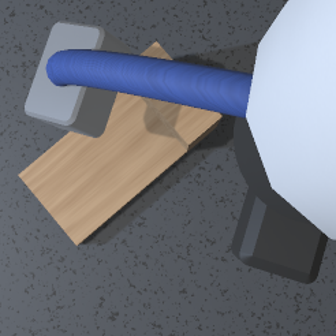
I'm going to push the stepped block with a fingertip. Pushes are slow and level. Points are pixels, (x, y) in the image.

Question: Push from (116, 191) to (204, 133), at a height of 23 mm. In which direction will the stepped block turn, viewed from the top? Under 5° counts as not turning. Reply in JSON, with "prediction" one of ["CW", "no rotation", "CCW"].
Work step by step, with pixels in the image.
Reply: In the image, it goes mostly right.
The center of mass is at (140, 129).
The push's line passes below the center of mass.
Pushing right, below the center of mass, turns it counterclockwise.
Answer: {"prediction": "CCW"}
